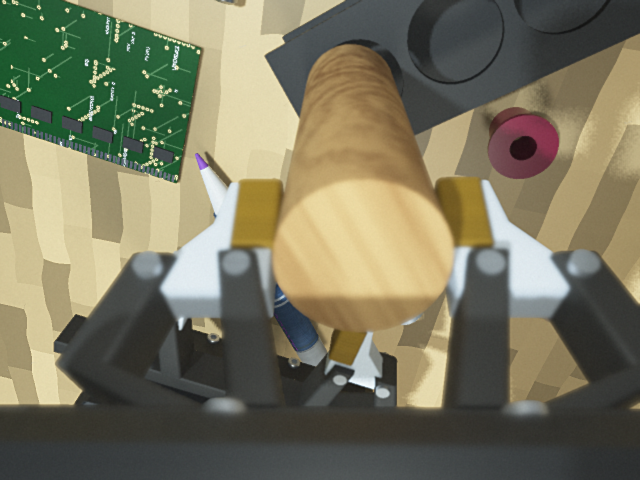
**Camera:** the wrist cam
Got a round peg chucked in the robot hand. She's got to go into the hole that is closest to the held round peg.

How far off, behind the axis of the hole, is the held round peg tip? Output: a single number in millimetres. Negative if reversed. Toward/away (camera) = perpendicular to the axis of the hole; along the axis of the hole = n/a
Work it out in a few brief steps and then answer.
Tip at (350, 90), hole at (358, 85)
Gap along the axis ≈ 2.6 mm
Pushed straight in, it lands at (350, 87)
Its miss has a component of 3.9 px away from the viewer
Scale that way ≈ 2.96 px/mm
Offset = 3.9 / 2.96 = 1.3 mm
Final answer: 1.3
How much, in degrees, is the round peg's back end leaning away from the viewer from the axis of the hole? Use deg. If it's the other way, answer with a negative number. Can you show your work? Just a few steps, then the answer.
If it were straight, the round peg would be seen about 16° from end-on
It's seen about 15° from end-on
Its back end leans 16 - 15 = 1° toward the viewer, so its tip points away from the viewer
Final answer: -1
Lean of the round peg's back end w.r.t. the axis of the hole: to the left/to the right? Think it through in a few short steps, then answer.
Tip at (350, 90)
50 mm back along its center line: (353, 141)
If it were straight, that would be at (336, 142)
The difference has a component of 16.6 px to the right
At about 3.91 px/mm, that's 16.6 / 3.91 = 4.2 mm
Its back end leans asin(4.2 / 50) = 5° that way, so its tip points to the left
Final answer: right
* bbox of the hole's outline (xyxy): [314, 39, 403, 128]
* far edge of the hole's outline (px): (348, 127)
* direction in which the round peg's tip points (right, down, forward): [0.03, -0.50, 0.86]
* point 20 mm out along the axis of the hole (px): (354, 102)
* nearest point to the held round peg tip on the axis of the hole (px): (358, 87)
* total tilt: 5 degrees
